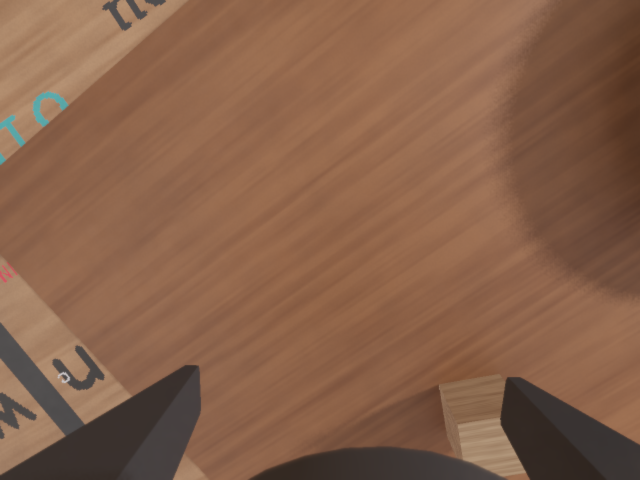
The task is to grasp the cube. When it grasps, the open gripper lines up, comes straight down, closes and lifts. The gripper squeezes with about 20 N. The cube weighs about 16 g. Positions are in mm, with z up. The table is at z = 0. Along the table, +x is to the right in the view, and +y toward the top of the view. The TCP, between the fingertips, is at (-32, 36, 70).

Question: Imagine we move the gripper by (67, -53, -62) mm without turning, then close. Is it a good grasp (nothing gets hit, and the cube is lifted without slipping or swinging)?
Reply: Yes

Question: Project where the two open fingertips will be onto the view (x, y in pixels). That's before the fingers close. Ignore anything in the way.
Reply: (382, 414) and (577, 421)

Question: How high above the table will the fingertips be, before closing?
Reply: 8 mm

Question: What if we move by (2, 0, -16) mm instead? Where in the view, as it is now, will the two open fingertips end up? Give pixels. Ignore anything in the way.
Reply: (221, 361) and (490, 371)

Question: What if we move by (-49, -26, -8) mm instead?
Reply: (73, 438) and (343, 448)

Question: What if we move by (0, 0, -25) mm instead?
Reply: (220, 350) and (475, 359)

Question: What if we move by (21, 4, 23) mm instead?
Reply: (252, 427) and (623, 441)

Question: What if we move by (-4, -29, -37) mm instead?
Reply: (223, 399) and (450, 407)

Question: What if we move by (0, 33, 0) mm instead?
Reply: (193, 289) and (514, 300)
